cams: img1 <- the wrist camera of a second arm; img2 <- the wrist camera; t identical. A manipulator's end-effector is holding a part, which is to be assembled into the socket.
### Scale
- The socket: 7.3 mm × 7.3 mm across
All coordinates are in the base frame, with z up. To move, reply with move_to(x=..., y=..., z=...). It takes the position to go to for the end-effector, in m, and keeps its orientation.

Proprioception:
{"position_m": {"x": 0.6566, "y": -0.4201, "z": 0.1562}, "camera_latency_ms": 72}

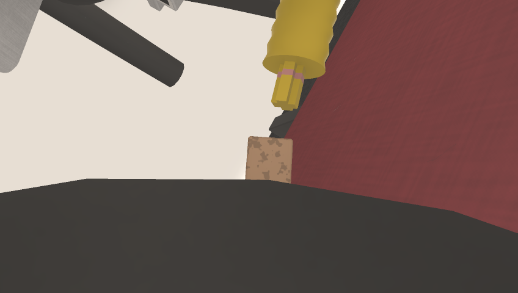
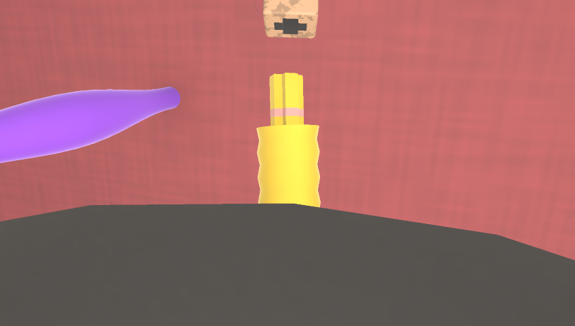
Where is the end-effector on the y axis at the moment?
-0.4201
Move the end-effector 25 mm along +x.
move_to(x=0.6816, y=-0.4201, z=0.1562)
